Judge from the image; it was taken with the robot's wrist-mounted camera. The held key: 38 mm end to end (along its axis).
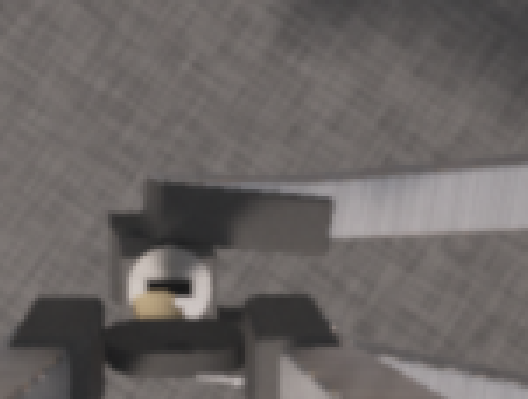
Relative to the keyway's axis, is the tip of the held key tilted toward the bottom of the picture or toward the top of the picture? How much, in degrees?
up, 2°
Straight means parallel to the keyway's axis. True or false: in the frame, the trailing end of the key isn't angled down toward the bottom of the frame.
False
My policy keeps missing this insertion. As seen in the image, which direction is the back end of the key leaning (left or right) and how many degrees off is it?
Right, 3 degrees
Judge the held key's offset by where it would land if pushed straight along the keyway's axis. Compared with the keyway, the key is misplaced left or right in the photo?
Left
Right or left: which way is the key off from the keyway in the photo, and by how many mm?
Left, 2.8 mm
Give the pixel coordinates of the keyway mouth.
(169, 287)
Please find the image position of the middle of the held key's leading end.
(154, 298)
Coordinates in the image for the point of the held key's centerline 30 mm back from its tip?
(175, 349)
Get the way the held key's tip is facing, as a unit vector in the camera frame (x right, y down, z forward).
[-0.10, -0.29, 0.95]
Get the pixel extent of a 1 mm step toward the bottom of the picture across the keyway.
5.9
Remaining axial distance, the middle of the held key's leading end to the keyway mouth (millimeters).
Can't tell exactly from nearly end-on: about 1 to 24 mm. A look from the side would settle it.
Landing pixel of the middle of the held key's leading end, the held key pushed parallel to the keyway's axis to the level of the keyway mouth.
(152, 292)
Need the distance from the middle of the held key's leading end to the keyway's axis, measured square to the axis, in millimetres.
2.9 mm
